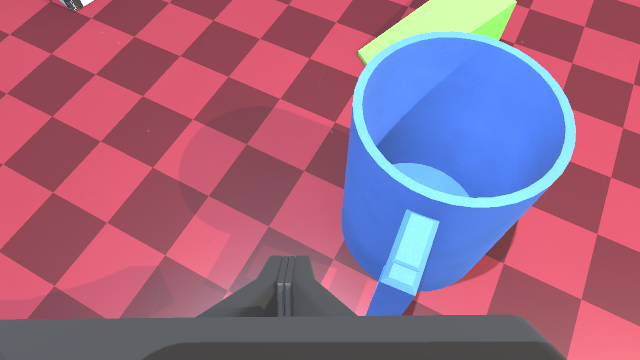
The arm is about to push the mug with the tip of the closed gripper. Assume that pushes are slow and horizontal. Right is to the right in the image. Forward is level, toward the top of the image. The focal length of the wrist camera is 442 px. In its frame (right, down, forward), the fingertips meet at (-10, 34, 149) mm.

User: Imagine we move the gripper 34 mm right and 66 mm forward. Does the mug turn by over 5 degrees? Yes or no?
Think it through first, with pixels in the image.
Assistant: The push goes from (289, 281) to (377, 123).
In the image, it goes mostly up.
The center of mass is at (424, 195). Projected to the push's height, it's at (443, 152).
The push's line passes left of the center of mass.
Pushing up, left of the center of mass, turns it clockwise.
Answer: Yes

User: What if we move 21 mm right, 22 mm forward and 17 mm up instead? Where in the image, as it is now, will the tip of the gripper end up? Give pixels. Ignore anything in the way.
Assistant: (354, 199)

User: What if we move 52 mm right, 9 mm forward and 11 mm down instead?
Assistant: (434, 265)

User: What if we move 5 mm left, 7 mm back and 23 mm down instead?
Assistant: (280, 318)

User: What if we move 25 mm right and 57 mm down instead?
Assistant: (352, 317)

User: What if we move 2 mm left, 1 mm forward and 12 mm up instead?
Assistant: (280, 268)

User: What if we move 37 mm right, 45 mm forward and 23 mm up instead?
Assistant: (399, 131)

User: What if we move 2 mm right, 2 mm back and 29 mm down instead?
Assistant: (298, 307)
